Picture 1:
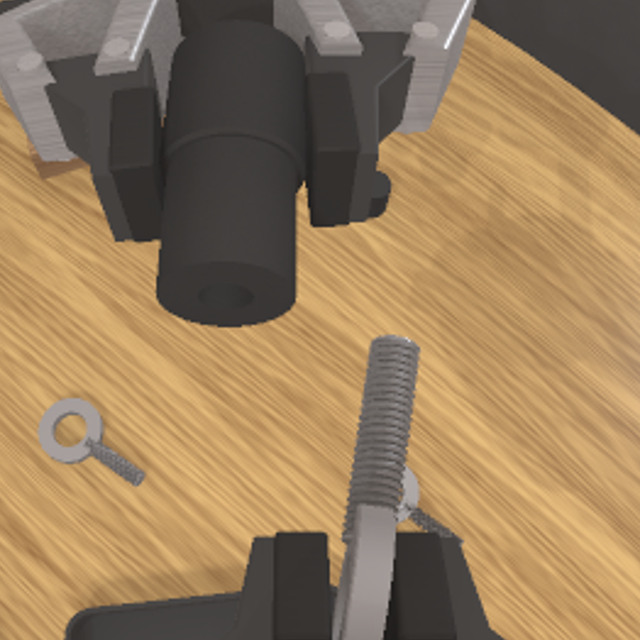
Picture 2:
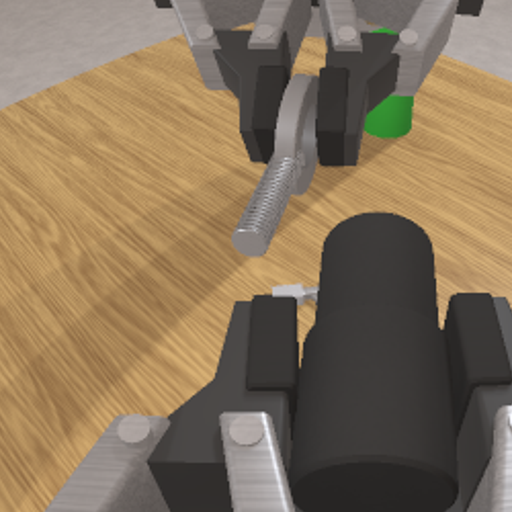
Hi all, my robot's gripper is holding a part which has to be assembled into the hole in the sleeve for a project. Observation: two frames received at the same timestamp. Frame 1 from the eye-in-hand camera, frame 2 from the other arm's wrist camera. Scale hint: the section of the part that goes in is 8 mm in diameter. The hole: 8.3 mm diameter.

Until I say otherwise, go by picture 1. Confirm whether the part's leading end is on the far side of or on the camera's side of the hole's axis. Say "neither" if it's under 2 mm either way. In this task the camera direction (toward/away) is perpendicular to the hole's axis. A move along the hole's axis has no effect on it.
far side
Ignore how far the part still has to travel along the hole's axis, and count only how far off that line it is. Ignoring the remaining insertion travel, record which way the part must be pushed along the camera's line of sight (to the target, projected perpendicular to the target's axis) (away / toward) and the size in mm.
Toward, 5 mm
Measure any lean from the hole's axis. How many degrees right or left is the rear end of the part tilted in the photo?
9° left.
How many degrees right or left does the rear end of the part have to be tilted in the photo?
9° right.
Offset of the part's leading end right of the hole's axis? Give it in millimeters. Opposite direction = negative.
26
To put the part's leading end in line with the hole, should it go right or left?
left
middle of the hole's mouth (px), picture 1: (225, 296)
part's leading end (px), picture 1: (395, 345)
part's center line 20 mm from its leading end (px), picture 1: (378, 468)
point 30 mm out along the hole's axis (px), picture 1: (219, 489)
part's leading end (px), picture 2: (249, 244)
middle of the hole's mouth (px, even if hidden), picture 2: (377, 255)
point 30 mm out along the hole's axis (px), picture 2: (378, 164)
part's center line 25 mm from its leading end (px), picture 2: (282, 172)
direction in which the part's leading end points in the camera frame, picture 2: [-0.22, 0.71, -0.67]
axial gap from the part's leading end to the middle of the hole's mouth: 6 mm
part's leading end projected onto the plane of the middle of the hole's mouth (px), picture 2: (244, 264)
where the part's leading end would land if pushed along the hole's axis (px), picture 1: (393, 311)
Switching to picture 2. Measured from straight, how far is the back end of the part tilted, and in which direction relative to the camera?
2°, toward the camera
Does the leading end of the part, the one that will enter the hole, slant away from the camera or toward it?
away
